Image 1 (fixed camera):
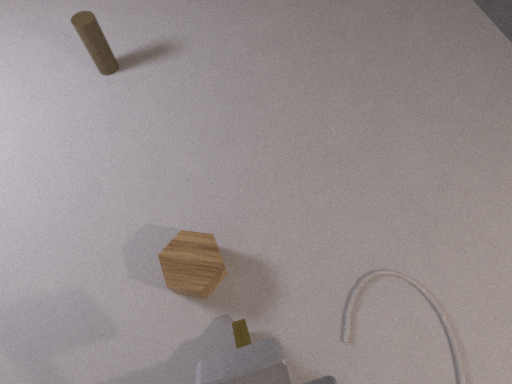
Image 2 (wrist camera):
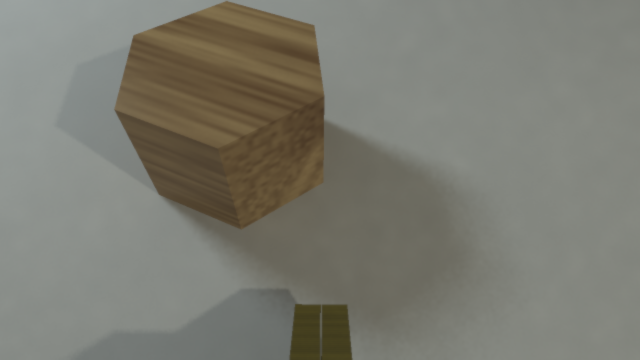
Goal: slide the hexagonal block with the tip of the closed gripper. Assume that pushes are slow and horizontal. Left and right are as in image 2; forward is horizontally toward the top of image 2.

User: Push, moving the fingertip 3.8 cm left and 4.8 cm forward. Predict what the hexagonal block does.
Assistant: It slides, and turns clockwise by about 20° (seen from above).

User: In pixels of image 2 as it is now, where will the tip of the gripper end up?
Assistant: (204, 185)

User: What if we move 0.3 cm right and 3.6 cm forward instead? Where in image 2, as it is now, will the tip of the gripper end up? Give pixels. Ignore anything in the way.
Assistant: (330, 218)
